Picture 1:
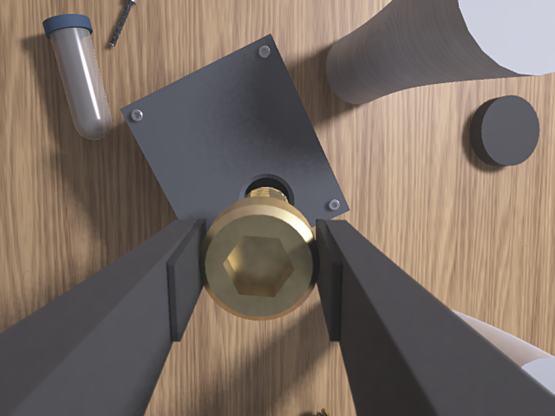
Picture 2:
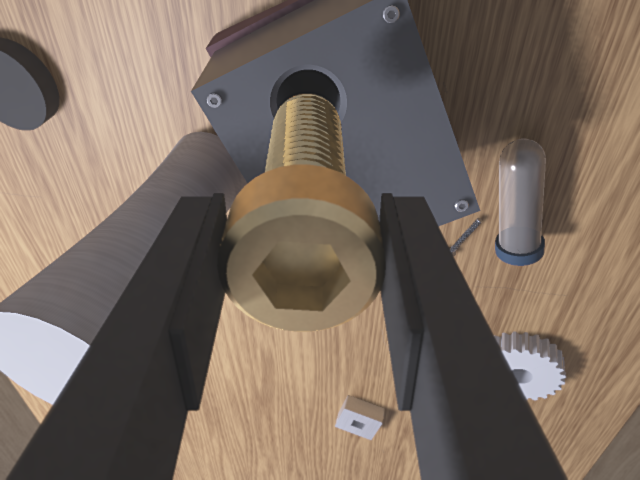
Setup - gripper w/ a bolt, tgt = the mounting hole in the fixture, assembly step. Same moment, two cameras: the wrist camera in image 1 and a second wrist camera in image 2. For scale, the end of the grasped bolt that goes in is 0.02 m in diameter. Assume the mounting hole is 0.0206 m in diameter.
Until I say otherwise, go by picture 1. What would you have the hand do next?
It's lined up and straight, so push it straight in.
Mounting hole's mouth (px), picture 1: (266, 201)
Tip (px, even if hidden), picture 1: (265, 210)
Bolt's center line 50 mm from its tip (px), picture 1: (261, 244)
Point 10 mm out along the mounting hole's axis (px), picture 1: (266, 205)
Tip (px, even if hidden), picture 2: (307, 125)
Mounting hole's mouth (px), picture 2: (308, 103)
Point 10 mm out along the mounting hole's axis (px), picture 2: (307, 115)
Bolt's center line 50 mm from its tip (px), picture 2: (303, 218)
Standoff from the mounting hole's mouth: 18.5 mm
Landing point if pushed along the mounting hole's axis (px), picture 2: (308, 103)
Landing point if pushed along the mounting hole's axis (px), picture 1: (266, 201)
